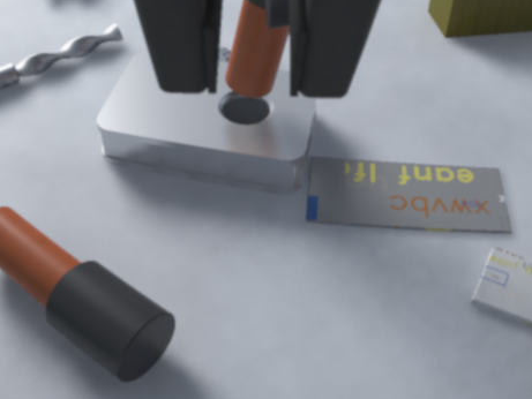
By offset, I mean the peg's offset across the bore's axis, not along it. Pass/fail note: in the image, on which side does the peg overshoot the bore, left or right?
Right

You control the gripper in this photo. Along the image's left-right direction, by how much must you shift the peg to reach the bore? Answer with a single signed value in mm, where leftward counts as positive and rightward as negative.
+1.2 mm

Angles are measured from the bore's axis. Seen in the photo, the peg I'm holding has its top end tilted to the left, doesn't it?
No

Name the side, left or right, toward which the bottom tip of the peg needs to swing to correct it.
right
